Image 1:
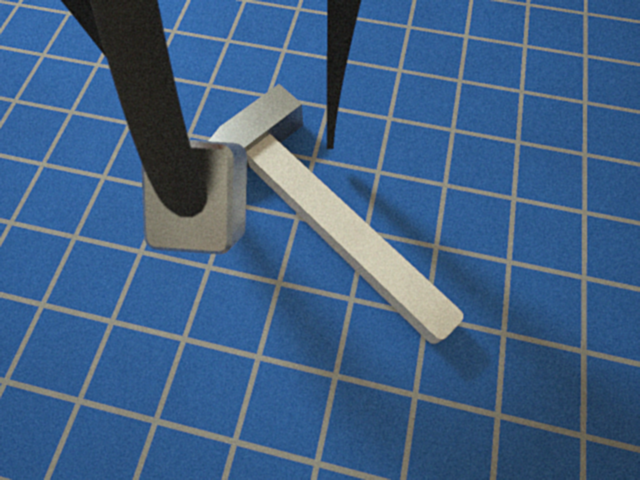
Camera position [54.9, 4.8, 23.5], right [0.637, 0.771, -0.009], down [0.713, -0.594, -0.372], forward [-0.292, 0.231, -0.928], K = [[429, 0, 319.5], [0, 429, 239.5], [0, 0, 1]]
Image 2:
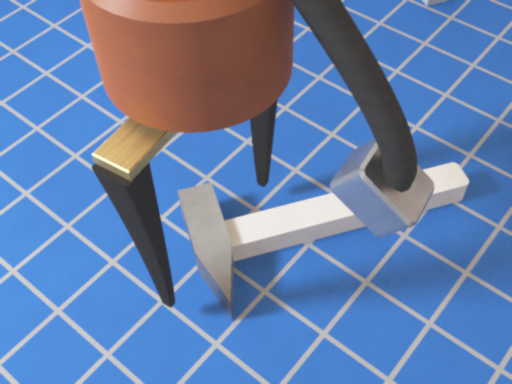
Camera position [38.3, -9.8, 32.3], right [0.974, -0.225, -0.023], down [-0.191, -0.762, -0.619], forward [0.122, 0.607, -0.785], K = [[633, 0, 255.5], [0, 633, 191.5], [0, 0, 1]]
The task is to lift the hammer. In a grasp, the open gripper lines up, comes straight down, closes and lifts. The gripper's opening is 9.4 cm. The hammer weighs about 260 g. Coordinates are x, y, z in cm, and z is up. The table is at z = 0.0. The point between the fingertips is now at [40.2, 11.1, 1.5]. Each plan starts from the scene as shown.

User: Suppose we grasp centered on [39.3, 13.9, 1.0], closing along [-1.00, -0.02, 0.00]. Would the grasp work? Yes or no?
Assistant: Yes

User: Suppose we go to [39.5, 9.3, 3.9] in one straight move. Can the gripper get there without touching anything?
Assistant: Yes

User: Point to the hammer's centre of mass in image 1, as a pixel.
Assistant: [261, 144]

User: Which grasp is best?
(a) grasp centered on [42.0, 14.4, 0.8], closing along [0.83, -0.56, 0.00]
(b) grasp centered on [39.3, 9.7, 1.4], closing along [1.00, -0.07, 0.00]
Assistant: (b)

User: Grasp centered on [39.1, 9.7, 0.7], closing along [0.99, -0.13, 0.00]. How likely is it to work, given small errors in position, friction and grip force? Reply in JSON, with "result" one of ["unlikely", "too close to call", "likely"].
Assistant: {"result": "likely"}
